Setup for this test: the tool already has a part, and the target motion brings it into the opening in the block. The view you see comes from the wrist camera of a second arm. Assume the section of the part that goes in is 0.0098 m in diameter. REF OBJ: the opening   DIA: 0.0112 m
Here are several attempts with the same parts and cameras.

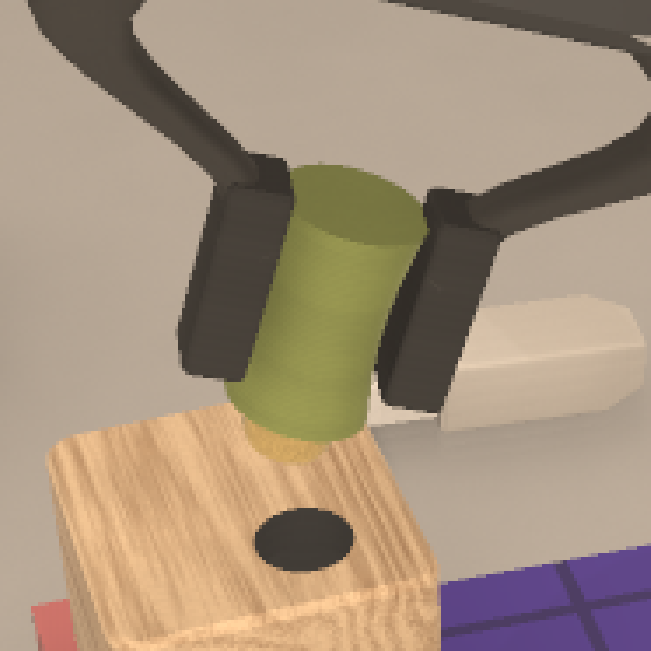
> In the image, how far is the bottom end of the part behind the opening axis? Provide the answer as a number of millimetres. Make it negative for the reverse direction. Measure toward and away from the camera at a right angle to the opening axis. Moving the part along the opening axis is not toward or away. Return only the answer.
-0.8
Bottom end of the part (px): (283, 440)
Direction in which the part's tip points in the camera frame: [-0.27, 0.76, 0.59]

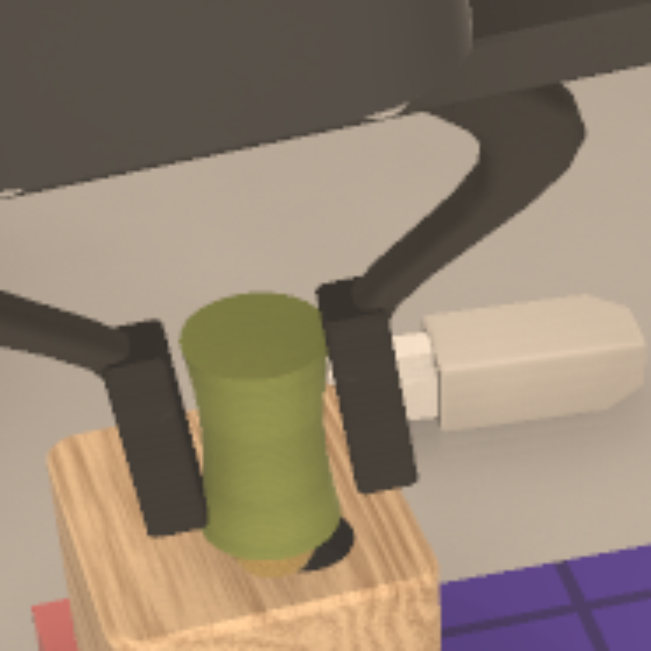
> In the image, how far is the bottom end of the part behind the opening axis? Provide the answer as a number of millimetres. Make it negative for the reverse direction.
-2.2
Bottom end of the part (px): (272, 553)
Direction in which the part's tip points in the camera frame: [0.03, 0.74, 0.67]

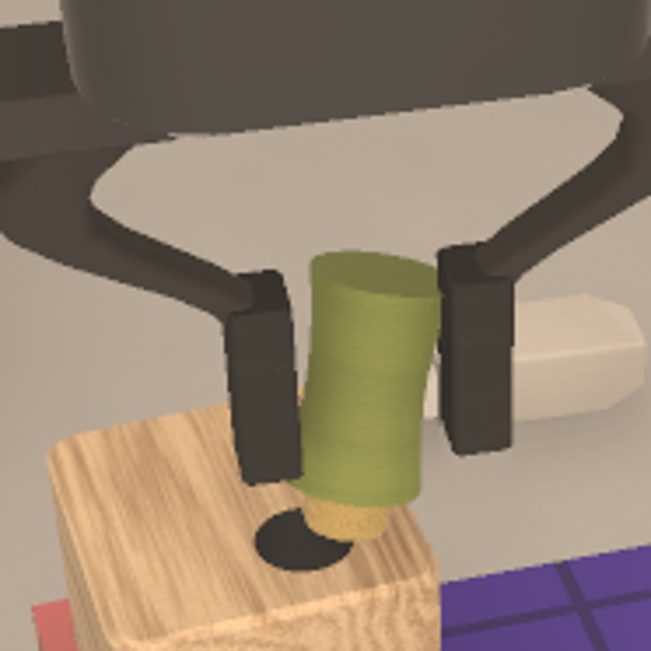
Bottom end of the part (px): (344, 526)
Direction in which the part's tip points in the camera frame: [-0.15, 0.90, 0.42]

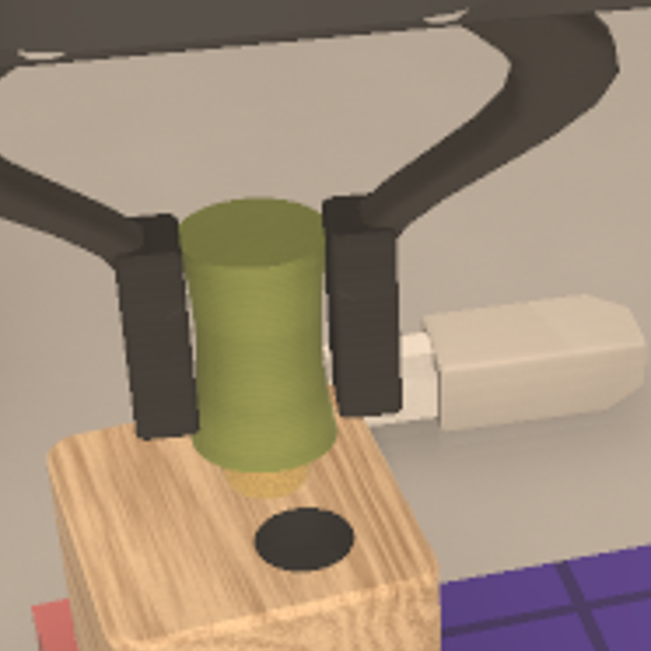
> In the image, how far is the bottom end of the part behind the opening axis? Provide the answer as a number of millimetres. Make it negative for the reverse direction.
-1.9
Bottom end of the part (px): (267, 477)
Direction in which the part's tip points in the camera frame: [0.02, 0.81, 0.59]

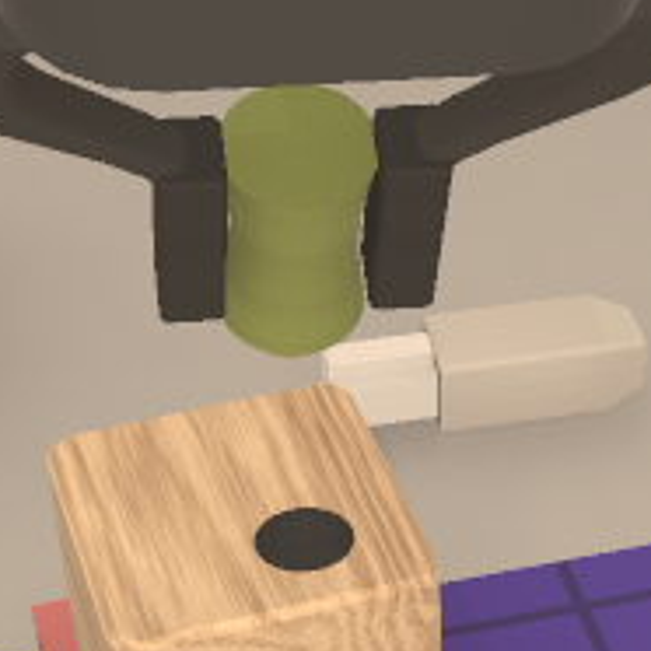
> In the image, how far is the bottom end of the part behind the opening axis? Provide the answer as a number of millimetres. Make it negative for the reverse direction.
5.3
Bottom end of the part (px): (288, 325)
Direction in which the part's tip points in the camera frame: [-0.06, 0.47, 0.88]

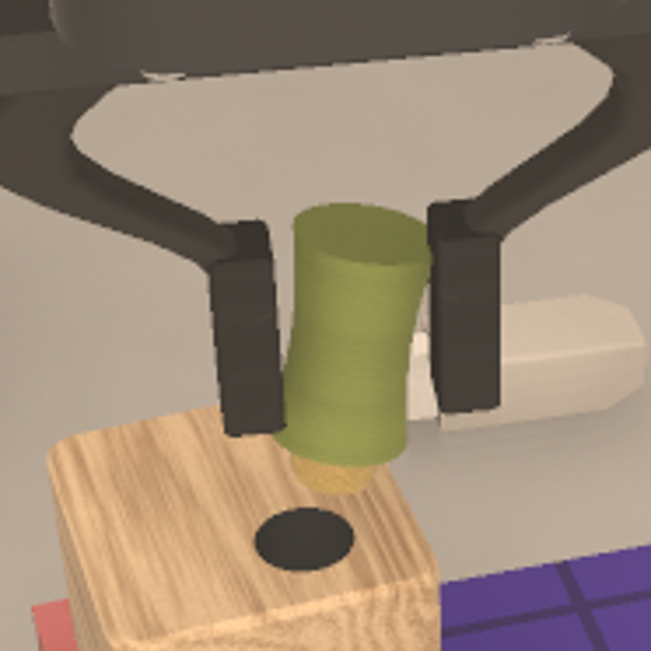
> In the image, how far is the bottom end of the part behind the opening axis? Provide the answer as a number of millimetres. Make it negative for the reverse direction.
4.2
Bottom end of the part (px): (331, 475)
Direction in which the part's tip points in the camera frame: [-0.13, 0.83, 0.54]

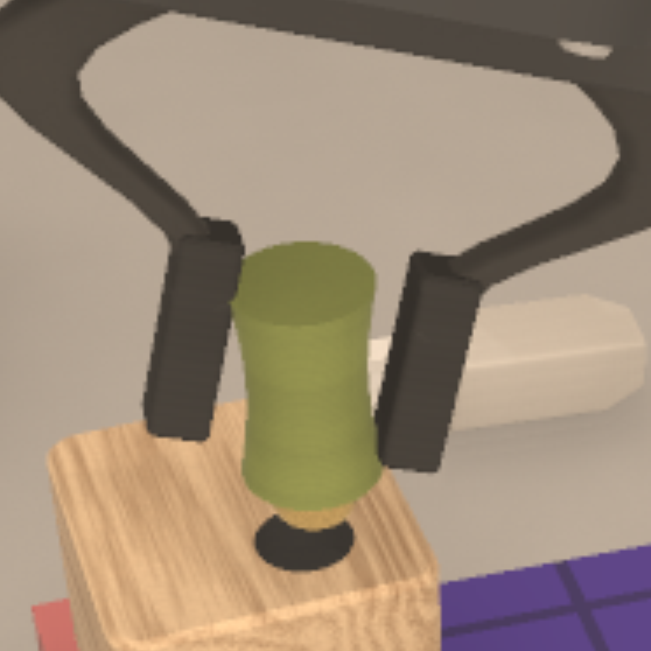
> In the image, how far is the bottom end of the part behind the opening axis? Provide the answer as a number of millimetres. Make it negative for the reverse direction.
0.9
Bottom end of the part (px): (315, 505)
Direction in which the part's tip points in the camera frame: [0.04, 0.74, 0.67]

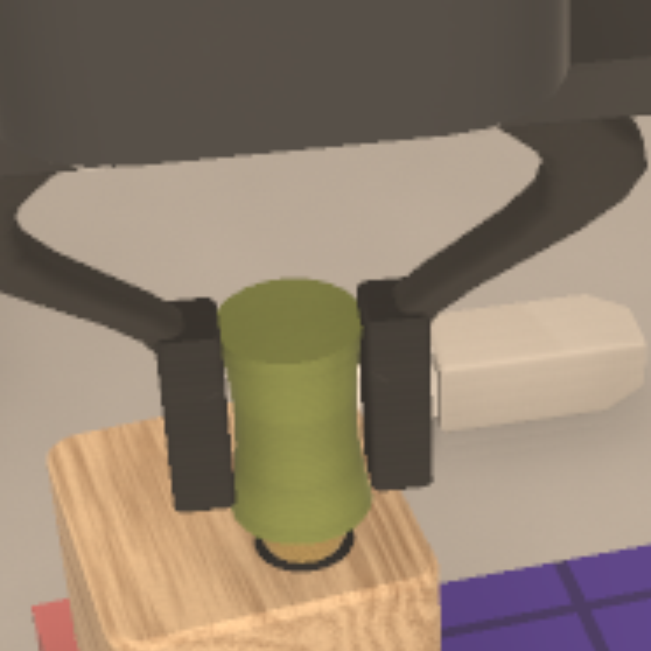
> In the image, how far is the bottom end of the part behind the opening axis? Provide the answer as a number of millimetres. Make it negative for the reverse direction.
0.0
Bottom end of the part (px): (304, 538)
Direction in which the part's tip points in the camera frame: [0.04, 0.74, 0.67]
